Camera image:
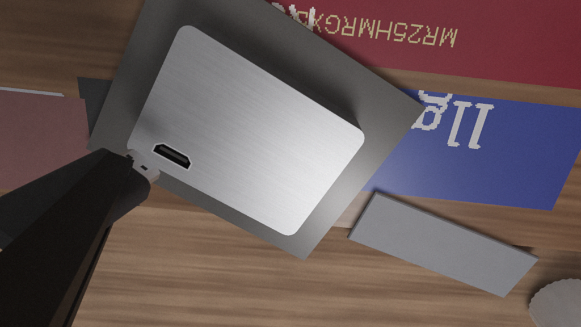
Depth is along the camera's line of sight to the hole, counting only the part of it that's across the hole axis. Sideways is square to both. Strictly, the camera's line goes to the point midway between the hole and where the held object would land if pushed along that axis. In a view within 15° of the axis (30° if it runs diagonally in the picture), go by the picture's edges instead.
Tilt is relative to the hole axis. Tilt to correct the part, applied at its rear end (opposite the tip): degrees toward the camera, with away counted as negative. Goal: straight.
16°
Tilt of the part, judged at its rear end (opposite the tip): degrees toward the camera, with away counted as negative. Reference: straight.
-16°
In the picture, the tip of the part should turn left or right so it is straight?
left
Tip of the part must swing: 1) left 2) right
1
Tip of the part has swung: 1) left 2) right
2
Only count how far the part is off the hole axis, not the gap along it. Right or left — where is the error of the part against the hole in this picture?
Left
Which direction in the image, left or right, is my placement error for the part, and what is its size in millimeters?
Left, 6 mm
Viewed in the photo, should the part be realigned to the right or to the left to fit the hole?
Right
